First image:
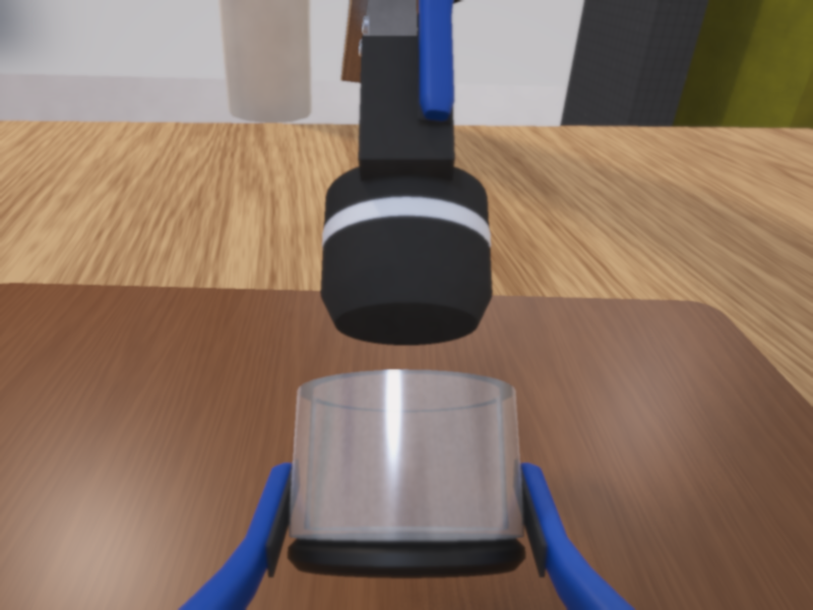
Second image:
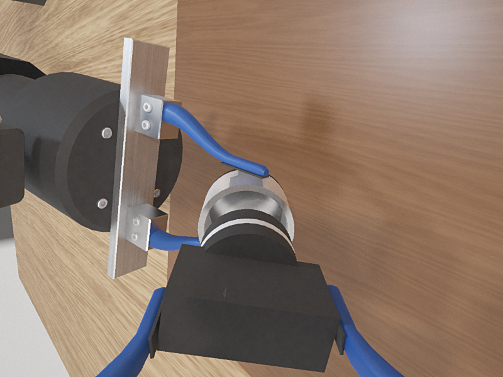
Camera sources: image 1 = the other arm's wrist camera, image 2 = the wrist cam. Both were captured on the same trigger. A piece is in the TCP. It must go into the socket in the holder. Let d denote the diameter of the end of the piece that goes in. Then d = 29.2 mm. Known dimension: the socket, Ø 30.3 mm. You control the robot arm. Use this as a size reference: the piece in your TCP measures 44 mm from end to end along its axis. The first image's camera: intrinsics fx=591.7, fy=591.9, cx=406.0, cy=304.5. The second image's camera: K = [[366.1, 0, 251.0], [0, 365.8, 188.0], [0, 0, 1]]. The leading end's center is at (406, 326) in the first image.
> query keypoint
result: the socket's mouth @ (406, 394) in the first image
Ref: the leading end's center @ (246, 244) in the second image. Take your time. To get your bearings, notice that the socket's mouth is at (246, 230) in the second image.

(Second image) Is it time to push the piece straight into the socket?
Yes. It's lined up and straight, so push it straight in.
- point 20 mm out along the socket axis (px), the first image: (406, 279)
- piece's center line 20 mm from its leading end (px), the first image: (406, 219)
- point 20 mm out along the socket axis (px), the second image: (246, 257)
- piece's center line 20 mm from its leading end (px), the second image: (246, 277)
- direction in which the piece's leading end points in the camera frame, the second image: [-0.02, -0.30, 0.95]
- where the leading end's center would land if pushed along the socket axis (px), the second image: (246, 230)
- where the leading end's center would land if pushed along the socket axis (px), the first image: (406, 394)
